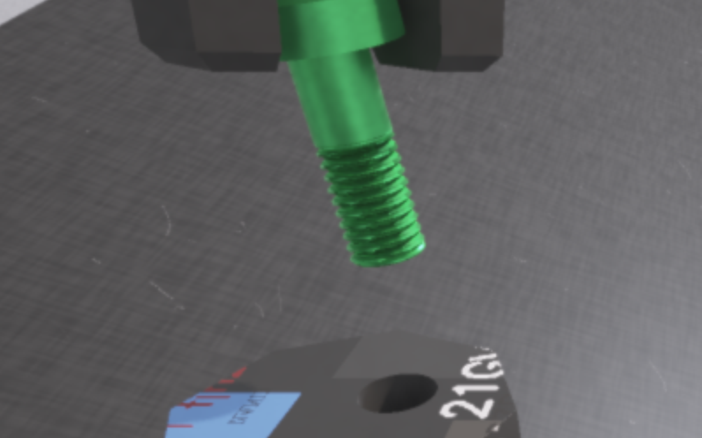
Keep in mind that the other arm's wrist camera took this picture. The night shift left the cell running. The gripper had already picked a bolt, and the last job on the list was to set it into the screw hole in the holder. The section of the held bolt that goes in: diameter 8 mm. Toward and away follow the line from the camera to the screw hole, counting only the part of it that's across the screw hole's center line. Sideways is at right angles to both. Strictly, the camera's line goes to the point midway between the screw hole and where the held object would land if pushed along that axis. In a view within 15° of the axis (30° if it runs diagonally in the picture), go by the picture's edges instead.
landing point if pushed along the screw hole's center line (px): [412, 370]
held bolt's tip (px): [389, 254]
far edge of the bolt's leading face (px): [386, 243]
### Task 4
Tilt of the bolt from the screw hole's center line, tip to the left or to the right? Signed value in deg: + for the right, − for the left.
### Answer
5.1
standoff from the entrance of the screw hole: 14.6 mm
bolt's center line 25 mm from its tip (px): [315, 12]
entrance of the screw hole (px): [397, 392]
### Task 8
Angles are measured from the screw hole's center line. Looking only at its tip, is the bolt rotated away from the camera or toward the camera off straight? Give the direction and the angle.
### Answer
Toward the camera, 3.0°
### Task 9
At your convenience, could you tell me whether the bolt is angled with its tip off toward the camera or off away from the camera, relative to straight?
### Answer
Toward
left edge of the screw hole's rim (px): [357, 400]
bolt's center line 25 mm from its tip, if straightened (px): [340, 11]
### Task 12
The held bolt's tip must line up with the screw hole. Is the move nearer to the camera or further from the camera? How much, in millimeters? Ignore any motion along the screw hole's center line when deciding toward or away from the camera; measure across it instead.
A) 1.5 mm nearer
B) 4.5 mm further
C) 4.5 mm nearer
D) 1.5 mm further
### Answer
C
